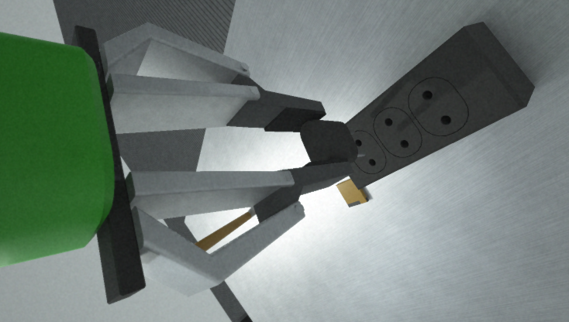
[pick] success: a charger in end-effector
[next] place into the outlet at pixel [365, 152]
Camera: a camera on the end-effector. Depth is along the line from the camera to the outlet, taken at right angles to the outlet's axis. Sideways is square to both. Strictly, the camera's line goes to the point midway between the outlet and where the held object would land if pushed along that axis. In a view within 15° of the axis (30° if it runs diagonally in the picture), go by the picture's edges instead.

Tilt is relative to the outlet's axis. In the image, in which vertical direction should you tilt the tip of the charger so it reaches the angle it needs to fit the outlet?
Up
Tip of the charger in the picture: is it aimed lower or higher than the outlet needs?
lower
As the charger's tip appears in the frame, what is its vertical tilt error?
Tip tilted down
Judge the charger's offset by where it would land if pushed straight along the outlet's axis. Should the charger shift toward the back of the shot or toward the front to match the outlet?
Toward the back
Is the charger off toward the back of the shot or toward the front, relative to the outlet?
Toward the front
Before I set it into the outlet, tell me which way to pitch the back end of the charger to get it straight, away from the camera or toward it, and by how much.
Away from the camera by 12°
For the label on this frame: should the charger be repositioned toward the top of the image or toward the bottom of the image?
Bottom
